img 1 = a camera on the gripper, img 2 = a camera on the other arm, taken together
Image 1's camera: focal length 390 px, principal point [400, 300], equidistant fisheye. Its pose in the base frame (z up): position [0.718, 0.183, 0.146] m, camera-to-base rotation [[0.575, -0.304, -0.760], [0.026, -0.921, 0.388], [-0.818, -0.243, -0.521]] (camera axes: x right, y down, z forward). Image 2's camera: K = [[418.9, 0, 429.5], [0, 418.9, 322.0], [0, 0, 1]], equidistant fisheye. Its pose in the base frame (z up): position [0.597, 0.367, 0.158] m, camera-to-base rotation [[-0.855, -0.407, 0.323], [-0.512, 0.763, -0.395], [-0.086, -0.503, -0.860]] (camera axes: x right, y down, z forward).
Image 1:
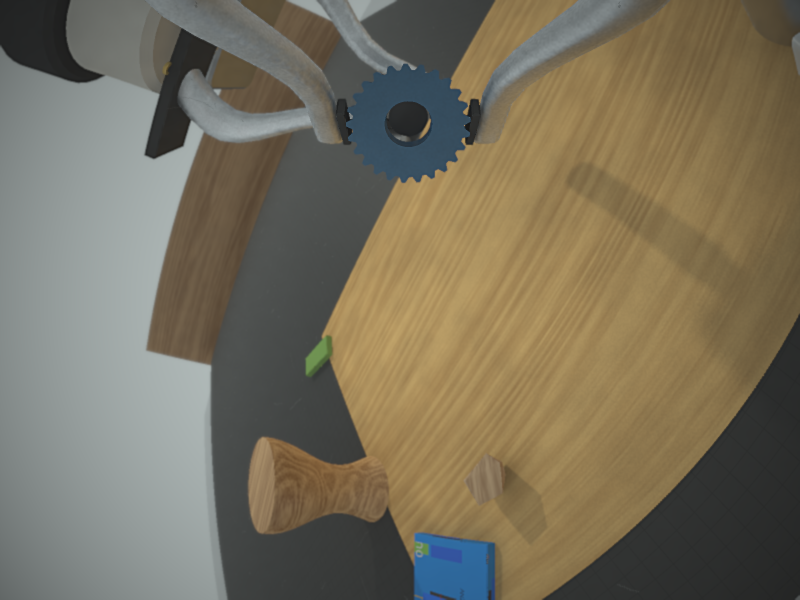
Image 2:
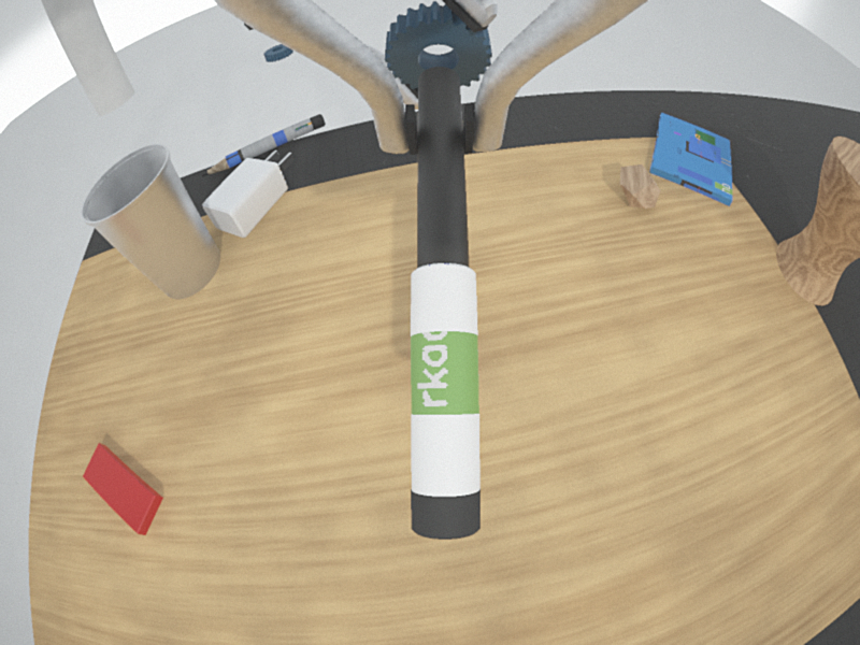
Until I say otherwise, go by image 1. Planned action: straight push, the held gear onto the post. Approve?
Yes. It's lined up and straight, so push it straight on.
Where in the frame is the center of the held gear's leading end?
[408, 120]
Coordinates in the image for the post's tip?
[408, 117]
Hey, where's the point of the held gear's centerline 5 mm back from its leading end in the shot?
[408, 122]
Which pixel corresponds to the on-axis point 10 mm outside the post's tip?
[408, 120]
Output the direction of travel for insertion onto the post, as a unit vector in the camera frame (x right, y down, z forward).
[0.02, -0.54, 0.84]
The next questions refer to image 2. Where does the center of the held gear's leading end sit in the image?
[438, 59]
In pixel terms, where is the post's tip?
[439, 80]
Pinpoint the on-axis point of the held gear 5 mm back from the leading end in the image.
[438, 48]
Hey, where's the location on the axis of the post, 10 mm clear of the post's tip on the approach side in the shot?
[438, 57]
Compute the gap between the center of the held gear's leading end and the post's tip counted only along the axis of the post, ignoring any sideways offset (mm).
9.3 mm
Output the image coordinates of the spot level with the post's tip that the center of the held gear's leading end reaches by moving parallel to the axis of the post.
[439, 80]
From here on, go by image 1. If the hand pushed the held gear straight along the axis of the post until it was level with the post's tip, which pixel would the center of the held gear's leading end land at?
[408, 117]
